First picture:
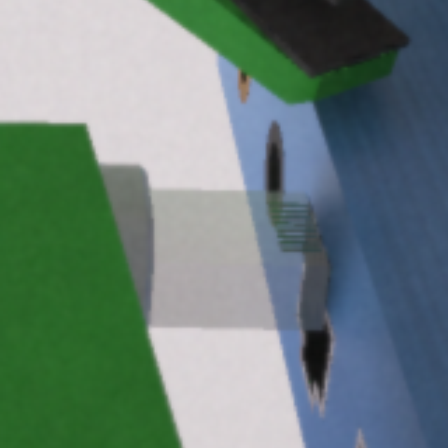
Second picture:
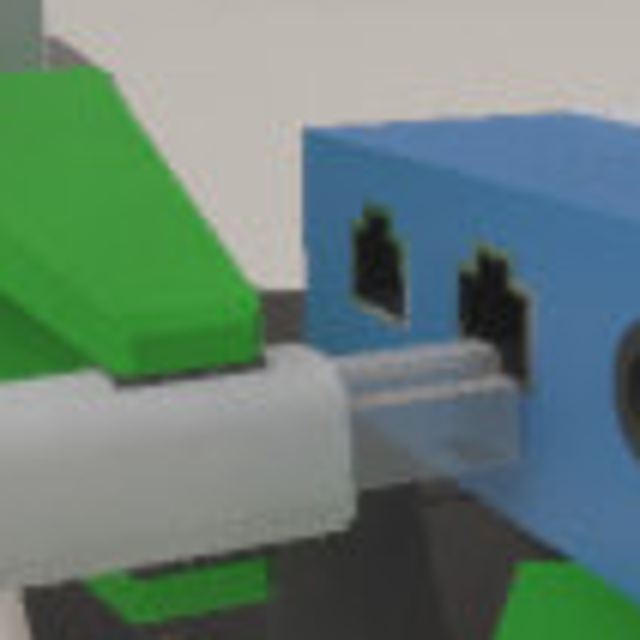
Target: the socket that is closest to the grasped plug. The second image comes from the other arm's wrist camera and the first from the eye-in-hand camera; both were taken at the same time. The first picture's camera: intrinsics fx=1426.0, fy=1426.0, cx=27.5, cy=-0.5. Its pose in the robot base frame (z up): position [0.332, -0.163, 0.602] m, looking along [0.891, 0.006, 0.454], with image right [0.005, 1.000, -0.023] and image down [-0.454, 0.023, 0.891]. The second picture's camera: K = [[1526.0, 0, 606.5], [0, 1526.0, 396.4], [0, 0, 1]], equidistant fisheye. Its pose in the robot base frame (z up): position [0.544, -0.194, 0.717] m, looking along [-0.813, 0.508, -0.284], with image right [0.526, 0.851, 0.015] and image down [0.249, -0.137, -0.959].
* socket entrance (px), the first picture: (314, 326)
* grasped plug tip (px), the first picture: (315, 259)
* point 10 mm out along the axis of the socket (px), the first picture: (203, 323)
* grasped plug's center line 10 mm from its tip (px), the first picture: (202, 256)
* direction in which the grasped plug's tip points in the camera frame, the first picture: [1.00, 0.02, 0.01]
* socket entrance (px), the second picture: (493, 324)
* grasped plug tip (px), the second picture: (489, 407)
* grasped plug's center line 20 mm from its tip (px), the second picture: (266, 443)
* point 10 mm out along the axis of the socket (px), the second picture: (383, 338)
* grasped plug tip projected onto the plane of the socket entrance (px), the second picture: (496, 406)
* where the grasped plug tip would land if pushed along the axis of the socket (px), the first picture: (323, 259)
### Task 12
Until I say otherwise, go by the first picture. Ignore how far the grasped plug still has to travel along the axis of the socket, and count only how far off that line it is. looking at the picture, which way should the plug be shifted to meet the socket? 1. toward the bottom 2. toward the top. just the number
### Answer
1
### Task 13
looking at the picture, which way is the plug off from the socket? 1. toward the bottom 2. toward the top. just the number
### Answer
2
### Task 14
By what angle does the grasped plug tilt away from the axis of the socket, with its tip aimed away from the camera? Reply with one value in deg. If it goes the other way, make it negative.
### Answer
0
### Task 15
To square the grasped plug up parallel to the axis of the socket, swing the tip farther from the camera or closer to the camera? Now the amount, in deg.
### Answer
0 degrees
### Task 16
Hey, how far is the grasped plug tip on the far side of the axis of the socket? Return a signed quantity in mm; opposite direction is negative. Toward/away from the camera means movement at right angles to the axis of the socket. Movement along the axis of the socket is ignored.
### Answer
-4
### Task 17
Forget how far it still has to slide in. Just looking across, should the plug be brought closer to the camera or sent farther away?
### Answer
farther away
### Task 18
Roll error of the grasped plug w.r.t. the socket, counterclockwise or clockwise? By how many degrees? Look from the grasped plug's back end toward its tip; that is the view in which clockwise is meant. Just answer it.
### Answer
3 degrees counterclockwise
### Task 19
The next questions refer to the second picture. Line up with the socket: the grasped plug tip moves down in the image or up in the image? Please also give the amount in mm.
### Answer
7 mm up
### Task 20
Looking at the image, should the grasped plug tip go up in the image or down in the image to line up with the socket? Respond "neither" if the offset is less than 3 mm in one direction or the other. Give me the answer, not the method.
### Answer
up
